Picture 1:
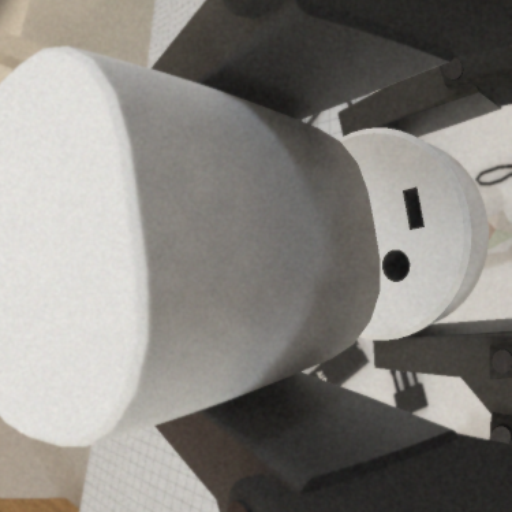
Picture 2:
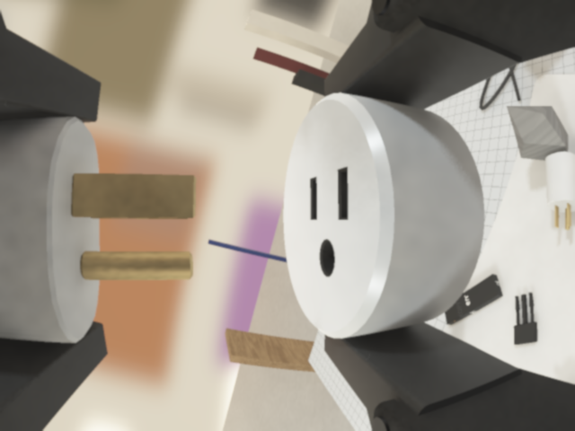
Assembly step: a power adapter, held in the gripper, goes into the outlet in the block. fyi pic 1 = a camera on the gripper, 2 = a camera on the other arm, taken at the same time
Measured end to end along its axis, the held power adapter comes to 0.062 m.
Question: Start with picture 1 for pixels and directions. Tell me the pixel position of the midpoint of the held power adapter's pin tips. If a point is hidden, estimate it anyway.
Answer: x=332, y=246
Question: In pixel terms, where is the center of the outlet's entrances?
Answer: x=391, y=238
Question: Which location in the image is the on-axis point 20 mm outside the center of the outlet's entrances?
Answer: x=351, y=239
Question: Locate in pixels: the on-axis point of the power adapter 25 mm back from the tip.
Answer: x=257, y=246
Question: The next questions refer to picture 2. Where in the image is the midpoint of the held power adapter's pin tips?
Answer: x=191, y=230
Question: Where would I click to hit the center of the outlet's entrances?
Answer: x=326, y=225
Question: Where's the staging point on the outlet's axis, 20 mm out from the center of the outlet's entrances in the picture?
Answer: x=212, y=226
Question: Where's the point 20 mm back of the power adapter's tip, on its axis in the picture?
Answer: x=75, y=229
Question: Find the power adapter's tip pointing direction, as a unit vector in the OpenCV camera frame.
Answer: [0.93, 0.01, 0.37]
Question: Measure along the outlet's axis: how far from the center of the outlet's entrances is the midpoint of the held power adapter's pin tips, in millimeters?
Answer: 23.4 mm
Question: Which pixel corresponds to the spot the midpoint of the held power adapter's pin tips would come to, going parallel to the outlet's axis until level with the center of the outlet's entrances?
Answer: x=321, y=229
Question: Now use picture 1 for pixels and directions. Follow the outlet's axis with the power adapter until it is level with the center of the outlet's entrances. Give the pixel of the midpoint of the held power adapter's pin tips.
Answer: x=383, y=243
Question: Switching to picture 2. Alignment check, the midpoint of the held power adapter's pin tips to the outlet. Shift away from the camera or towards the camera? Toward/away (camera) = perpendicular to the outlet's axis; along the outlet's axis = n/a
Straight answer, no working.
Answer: Towards
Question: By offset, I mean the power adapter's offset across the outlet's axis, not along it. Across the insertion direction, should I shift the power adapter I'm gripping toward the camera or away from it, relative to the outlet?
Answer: I should shift it toward the camera.
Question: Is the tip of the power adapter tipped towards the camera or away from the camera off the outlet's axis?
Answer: Away
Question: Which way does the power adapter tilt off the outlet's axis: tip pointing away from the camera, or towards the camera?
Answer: Away
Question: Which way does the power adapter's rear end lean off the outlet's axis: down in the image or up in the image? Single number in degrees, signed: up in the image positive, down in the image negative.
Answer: 0
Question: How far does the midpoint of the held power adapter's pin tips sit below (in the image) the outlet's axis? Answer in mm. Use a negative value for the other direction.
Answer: 0.7
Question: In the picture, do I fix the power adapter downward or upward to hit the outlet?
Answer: Fix it upward in the picture.
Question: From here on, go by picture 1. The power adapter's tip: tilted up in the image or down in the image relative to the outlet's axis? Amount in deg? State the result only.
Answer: 1 deg down
